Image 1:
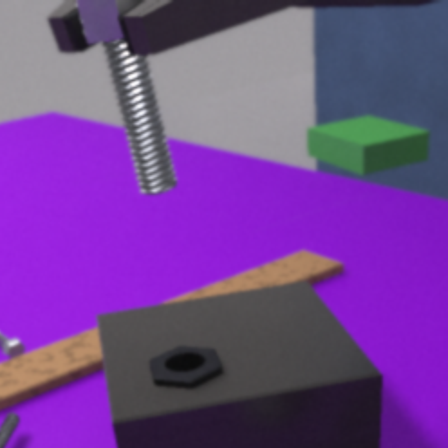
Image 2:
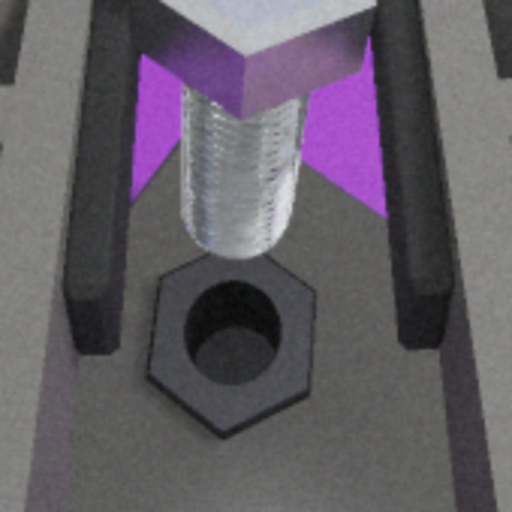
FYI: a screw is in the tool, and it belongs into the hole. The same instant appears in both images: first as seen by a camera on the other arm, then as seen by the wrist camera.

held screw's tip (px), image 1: (159, 188)
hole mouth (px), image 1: (185, 362)
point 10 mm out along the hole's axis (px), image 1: (179, 322)
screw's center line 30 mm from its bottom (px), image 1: (118, 22)
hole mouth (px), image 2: (232, 331)
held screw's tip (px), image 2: (236, 208)
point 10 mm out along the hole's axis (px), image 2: (230, 306)
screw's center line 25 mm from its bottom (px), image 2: (250, 32)
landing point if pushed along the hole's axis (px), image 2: (243, 333)
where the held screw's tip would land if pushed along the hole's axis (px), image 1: (182, 360)
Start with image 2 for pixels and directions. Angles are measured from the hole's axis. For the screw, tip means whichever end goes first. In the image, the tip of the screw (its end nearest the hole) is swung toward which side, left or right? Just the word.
left
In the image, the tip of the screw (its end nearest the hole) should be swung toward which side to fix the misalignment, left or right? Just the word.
right
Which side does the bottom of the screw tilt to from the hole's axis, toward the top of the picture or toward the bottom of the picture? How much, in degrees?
down, 6°
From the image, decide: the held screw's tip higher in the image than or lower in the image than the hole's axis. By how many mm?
0 mm
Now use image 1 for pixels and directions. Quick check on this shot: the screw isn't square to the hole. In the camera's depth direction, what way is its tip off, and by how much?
Away from the camera, 2°
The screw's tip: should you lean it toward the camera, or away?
toward
